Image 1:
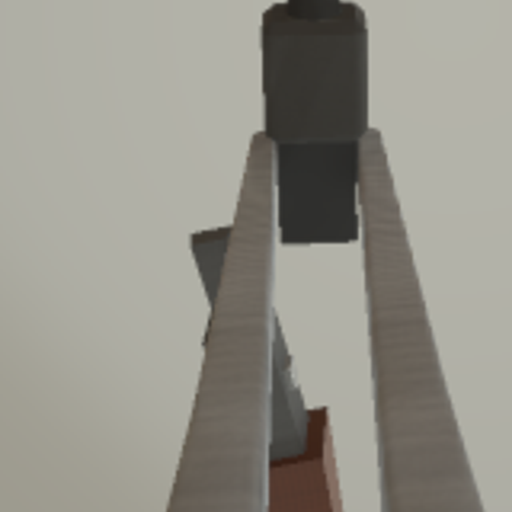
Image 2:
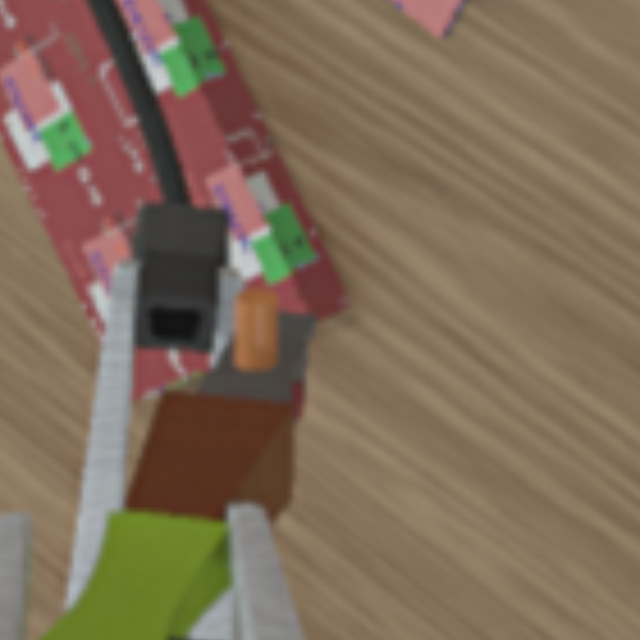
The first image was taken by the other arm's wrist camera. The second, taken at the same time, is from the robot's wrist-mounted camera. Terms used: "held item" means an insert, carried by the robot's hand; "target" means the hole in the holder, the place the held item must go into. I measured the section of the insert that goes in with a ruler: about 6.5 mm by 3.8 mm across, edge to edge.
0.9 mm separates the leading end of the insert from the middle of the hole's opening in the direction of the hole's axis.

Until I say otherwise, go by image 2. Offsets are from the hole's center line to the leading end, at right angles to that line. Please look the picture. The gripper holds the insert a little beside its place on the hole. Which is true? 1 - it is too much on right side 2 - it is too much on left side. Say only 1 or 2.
1
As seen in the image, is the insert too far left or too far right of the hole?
Too far right
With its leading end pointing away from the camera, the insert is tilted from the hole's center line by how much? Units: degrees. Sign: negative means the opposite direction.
1.2
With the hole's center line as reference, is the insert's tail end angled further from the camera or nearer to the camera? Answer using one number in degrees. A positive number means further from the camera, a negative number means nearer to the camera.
-1.2
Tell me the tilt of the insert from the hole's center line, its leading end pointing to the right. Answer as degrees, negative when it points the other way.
13.1
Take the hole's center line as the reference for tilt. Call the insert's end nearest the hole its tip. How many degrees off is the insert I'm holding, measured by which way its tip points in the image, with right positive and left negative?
13.1°
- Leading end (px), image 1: (210, 235)
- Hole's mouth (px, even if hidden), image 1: (318, 231)
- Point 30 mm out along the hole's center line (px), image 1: (322, 412)
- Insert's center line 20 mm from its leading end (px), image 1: (248, 353)
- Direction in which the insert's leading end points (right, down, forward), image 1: [-0.21, -0.92, -0.34]
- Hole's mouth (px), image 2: (174, 324)
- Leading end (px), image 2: (293, 325)
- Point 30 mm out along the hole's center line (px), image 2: (165, 429)
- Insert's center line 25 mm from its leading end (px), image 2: (249, 404)
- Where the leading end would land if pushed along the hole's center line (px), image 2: (293, 322)
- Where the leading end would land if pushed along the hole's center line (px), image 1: (209, 229)
